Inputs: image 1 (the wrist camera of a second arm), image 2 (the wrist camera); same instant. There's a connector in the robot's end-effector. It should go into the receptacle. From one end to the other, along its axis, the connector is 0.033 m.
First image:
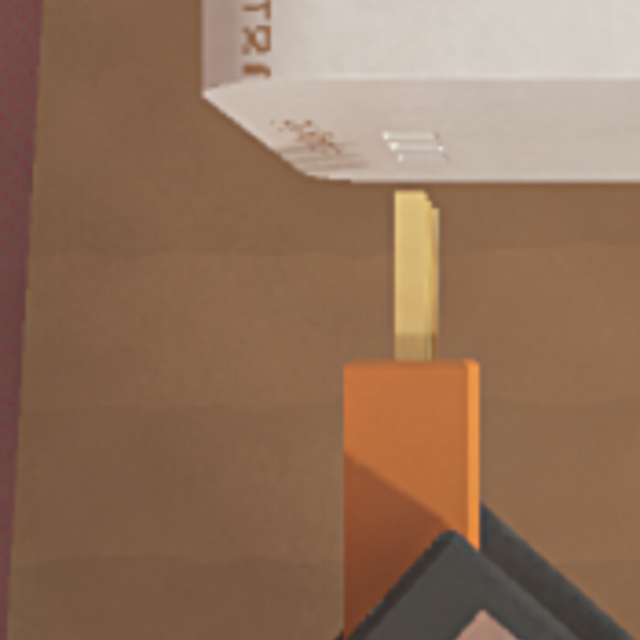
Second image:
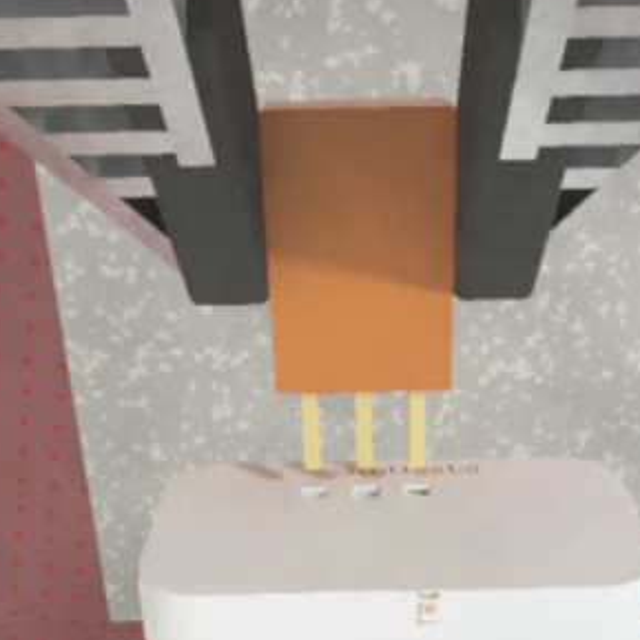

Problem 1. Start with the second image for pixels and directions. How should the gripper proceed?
It's lined up and straight, so guide it straight in.
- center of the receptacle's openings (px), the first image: (416, 147)
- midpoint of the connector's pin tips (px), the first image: (416, 201)
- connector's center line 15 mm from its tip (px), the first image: (416, 482)
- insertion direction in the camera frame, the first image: [0.00, -1.00, 0.00]
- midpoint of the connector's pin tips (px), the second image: (365, 464)
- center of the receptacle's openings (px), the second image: (365, 491)
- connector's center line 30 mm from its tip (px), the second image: (358, 140)
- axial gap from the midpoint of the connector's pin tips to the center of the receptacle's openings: 2.9 mm
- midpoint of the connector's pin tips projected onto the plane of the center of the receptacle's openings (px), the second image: (365, 491)
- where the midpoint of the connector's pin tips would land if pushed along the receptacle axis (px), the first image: (416, 147)
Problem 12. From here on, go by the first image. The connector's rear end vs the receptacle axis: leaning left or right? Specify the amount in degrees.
0 degrees
